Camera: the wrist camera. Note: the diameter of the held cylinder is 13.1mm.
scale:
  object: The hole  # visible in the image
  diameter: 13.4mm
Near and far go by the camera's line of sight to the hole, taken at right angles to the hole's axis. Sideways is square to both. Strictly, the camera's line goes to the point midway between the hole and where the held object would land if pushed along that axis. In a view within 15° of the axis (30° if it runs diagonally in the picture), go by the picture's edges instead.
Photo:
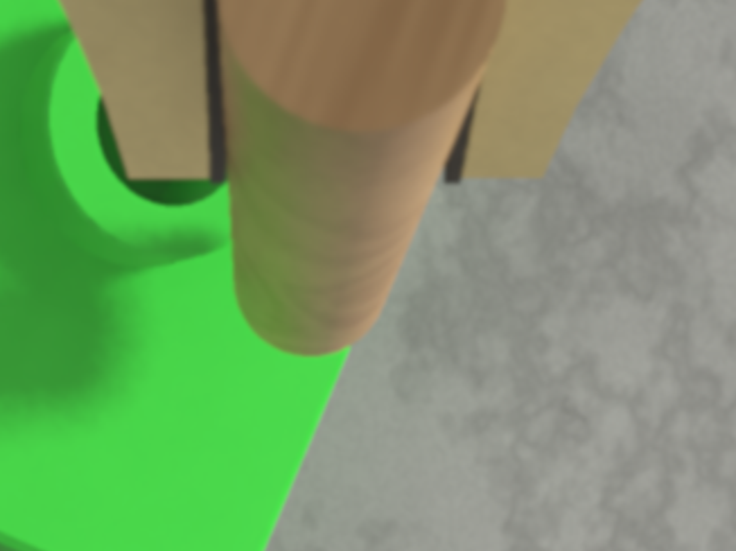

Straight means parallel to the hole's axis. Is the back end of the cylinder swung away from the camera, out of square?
No
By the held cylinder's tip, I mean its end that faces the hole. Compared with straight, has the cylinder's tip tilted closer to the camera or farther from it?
Farther from the camera.
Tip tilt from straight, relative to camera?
18° away from the camera.
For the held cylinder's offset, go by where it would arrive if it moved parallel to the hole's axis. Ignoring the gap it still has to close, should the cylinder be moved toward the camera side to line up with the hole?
Yes
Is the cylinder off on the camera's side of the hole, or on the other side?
the other side
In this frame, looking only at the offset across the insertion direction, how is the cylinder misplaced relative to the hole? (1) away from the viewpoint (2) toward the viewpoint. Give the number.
1
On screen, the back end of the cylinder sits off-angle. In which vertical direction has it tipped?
Up
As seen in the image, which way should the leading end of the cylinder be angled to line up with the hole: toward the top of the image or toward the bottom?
top
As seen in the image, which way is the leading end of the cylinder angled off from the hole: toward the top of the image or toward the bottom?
bottom
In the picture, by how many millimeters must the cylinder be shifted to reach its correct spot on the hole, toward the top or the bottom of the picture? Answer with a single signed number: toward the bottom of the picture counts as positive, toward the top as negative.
-15.4 mm
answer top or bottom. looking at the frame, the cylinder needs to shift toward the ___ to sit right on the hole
top
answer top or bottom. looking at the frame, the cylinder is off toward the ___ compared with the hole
bottom
